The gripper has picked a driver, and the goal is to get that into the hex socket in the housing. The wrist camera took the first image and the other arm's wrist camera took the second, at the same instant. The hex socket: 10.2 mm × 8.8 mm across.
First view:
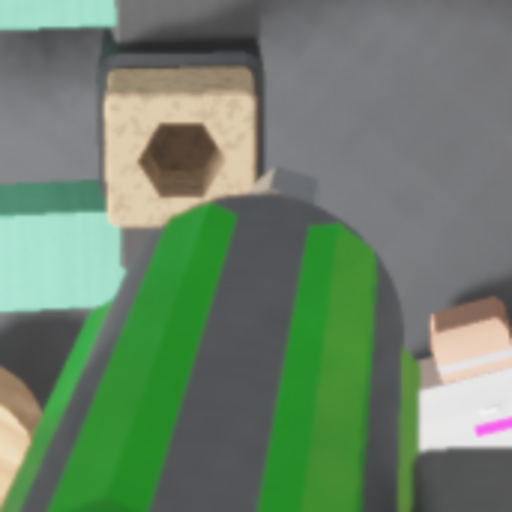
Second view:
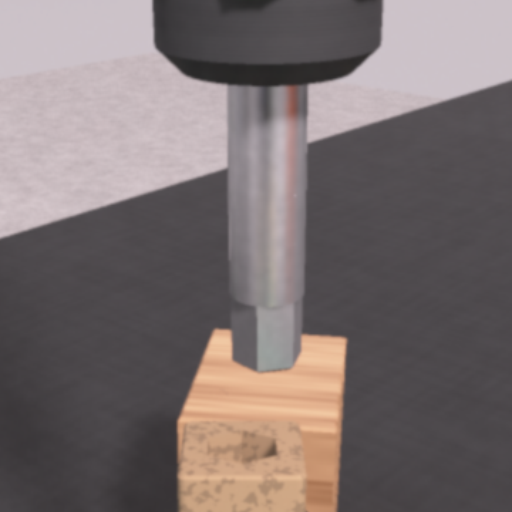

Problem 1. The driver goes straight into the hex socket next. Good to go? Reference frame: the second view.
No. Tilt the driver's rear end 6° away from the camera, pivoting on its tip. Roll it 16° counterclockwise, as seen from its rear end. Shift the driver 3 mm left and 12 mm towards the camera. Then slide it straight in.
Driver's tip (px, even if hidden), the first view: [286, 206]
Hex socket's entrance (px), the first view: [181, 160]
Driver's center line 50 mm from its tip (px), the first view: [250, 364]
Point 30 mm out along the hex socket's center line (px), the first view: [182, 240]
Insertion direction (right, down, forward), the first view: [-0.03, -0.22, 0.97]
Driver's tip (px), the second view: [266, 359]
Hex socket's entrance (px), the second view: [242, 446]
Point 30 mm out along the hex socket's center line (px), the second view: [242, 215]
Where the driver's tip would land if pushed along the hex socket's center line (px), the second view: [266, 411]
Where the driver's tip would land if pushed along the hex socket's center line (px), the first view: [282, 187]
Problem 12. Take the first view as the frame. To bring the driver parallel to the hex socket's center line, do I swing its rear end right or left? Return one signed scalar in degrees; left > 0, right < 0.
-6
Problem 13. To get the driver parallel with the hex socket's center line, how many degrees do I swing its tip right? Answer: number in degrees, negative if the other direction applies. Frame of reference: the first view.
-6
